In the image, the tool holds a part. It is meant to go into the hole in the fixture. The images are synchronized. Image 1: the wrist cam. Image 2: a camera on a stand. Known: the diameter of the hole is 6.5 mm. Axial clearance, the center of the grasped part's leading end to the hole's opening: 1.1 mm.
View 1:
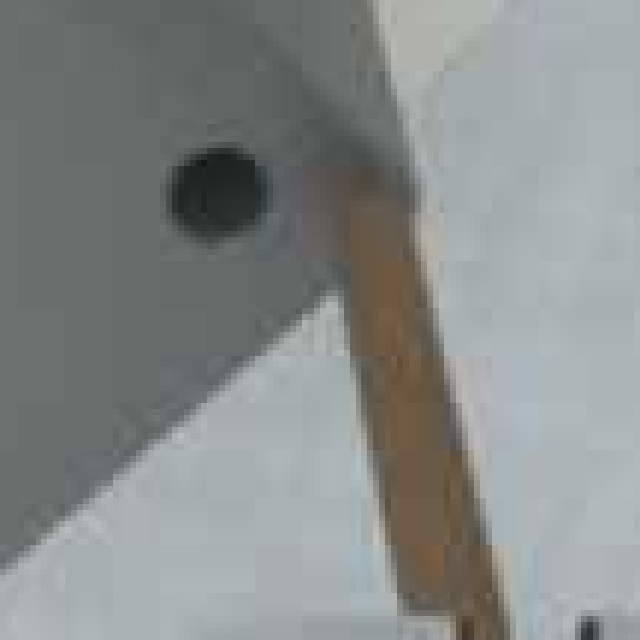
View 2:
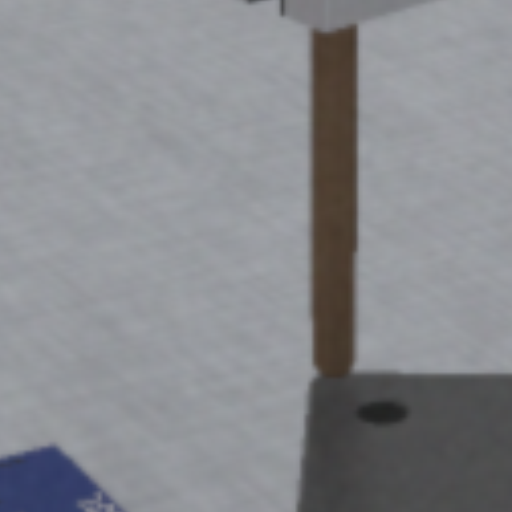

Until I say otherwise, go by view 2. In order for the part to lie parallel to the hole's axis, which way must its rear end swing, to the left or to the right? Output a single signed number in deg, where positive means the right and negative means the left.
0
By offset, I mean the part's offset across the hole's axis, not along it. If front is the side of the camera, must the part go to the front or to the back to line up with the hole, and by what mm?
To the front, 7.4 mm.
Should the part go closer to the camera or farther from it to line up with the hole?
Closer
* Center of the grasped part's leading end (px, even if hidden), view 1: [365, 214]
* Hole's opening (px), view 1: [218, 198]
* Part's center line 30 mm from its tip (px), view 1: [430, 508]
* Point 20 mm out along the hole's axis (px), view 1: [245, 384]
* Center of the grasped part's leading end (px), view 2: [333, 376]
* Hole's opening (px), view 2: [382, 410]
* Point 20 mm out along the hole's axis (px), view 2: [383, 265]
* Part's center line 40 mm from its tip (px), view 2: [334, 81]
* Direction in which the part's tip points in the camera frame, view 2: [-0.04, 0.91, 0.42]
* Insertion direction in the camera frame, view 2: [-0.04, 0.91, 0.42]
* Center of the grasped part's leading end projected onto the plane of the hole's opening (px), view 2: [333, 383]
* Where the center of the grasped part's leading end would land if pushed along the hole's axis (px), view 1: [363, 204]
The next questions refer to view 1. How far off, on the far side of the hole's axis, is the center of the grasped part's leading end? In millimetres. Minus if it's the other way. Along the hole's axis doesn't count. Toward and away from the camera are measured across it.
2.8
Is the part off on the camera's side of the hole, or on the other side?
the other side
